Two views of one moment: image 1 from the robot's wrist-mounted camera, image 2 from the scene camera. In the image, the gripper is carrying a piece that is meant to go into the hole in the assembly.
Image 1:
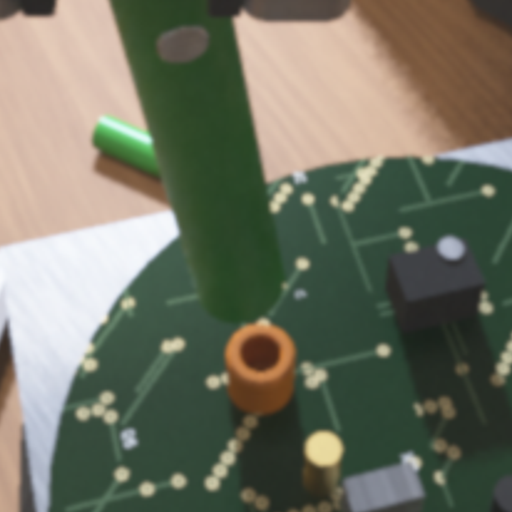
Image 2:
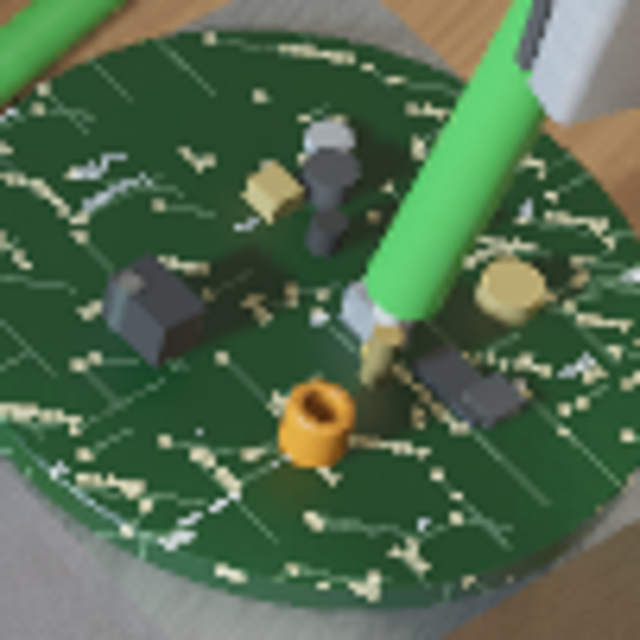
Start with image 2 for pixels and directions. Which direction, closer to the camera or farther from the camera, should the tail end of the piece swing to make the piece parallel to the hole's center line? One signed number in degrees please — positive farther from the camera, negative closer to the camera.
2

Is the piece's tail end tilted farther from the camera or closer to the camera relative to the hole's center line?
Closer

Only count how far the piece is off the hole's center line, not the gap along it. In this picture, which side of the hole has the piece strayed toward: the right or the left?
It has strayed toward the right.

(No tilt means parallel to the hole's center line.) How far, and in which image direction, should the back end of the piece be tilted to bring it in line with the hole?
8° to the left

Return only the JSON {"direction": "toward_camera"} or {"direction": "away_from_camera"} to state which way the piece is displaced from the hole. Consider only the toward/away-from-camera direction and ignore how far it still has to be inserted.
{"direction": "away_from_camera"}

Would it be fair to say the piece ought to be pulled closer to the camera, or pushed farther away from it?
pulled
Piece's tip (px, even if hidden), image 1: (246, 308)
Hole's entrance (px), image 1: (260, 353)
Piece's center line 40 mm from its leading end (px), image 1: (187, 69)
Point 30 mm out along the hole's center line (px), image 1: (264, 187)
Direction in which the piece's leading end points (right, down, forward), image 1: [0.11, 0.69, 0.72]
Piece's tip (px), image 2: (387, 317)
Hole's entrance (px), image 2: (322, 405)
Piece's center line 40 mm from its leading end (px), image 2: (512, 92)
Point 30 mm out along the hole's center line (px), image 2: (375, 225)
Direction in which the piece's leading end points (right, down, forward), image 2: [-0.26, 0.58, 0.77]
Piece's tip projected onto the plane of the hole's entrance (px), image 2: (360, 407)
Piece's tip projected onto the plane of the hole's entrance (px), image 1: (246, 386)

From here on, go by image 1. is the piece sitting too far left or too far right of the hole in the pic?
too far left

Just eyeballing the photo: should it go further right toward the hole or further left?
It should go further right.
